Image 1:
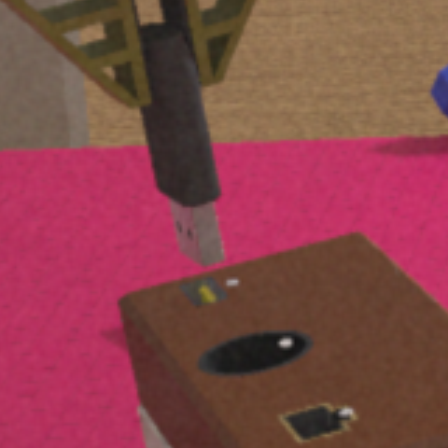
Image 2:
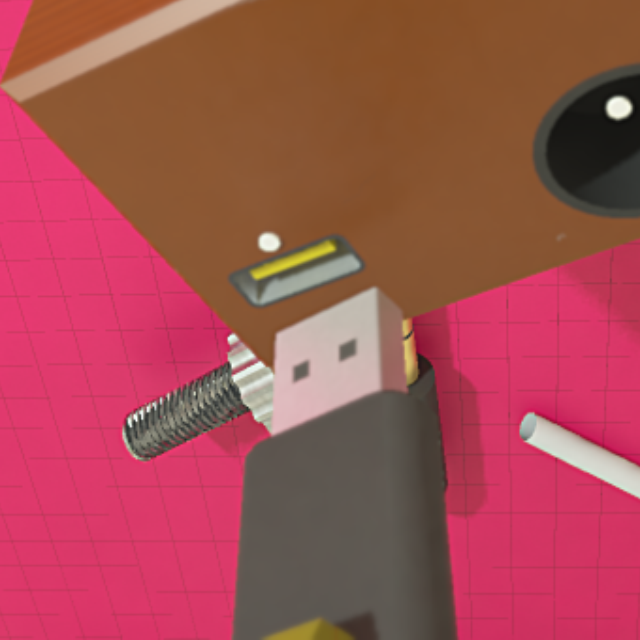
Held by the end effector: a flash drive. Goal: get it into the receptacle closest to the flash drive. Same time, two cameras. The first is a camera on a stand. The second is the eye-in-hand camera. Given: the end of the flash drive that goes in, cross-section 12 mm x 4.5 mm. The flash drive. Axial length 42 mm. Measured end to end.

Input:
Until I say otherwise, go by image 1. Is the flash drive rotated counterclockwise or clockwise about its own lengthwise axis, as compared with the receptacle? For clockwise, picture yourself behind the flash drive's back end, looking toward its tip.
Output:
counterclockwise

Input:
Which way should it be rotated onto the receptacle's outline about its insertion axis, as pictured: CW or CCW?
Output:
CW

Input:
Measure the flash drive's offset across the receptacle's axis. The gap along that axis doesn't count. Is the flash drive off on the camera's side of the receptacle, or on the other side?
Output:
the camera's side

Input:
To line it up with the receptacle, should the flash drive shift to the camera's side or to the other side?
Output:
the other side

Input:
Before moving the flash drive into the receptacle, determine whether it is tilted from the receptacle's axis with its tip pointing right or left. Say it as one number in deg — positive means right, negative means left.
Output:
0.0
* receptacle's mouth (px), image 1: (203, 291)
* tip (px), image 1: (202, 256)
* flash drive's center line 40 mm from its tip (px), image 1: (158, 43)
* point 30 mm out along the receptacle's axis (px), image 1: (171, 135)
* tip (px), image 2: (338, 321)
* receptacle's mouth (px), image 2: (296, 272)
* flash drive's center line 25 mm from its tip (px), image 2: (340, 592)
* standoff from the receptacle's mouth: 8.2 mm
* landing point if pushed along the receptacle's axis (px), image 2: (338, 255)
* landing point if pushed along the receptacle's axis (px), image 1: (211, 299)

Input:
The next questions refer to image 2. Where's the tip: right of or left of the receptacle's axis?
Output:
right
